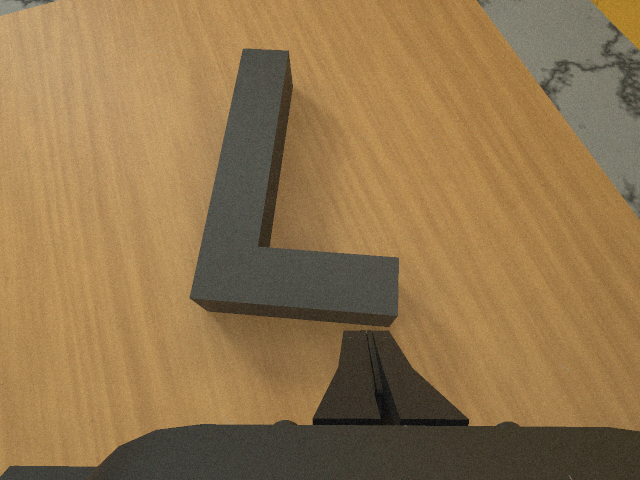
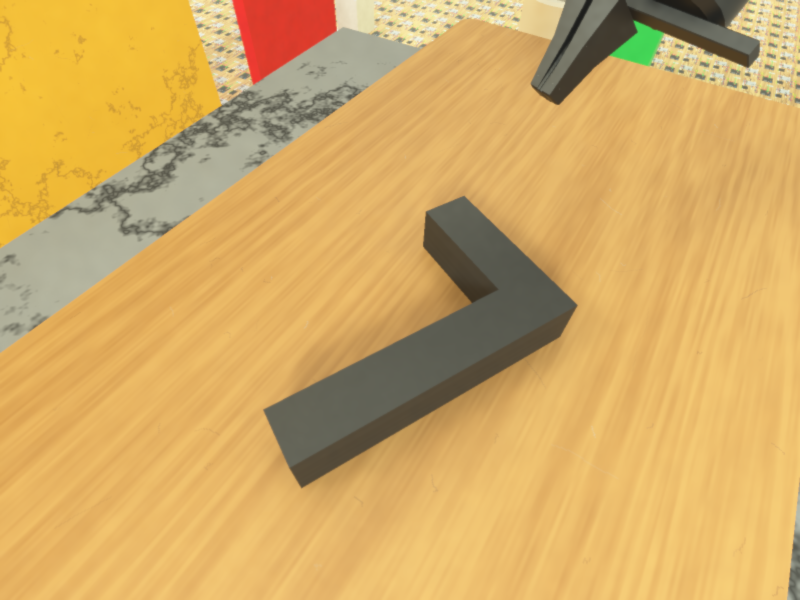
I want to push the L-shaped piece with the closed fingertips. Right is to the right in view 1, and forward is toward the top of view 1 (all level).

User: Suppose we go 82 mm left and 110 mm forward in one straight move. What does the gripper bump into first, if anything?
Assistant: Nothing
